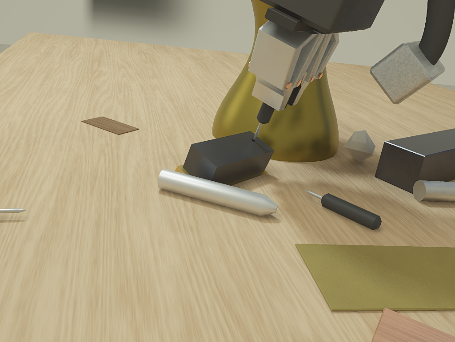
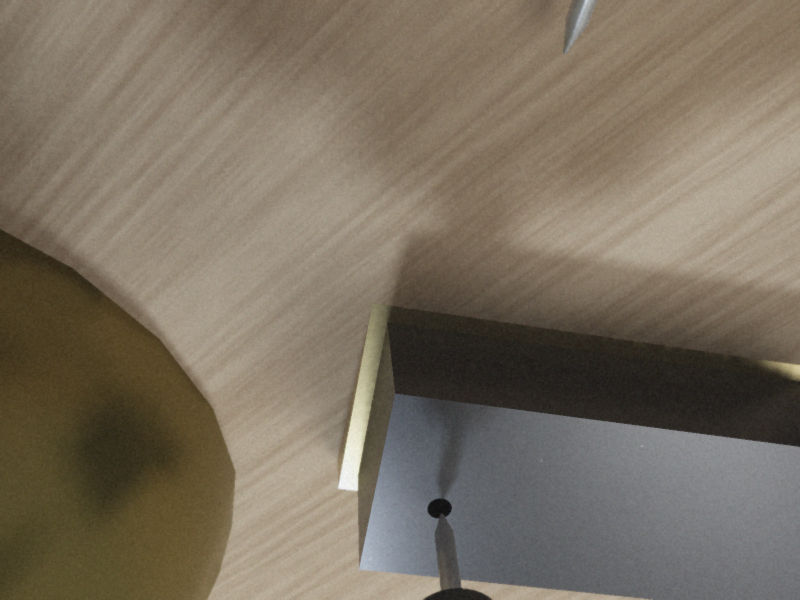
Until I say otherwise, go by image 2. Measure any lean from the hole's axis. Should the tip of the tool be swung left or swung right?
It should be swung left.
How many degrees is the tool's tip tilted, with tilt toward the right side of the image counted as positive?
2°
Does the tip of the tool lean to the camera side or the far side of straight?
It leans to the camera side, by 2°.
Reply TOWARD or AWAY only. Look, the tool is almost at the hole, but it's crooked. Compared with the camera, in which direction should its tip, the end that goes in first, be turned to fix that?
AWAY
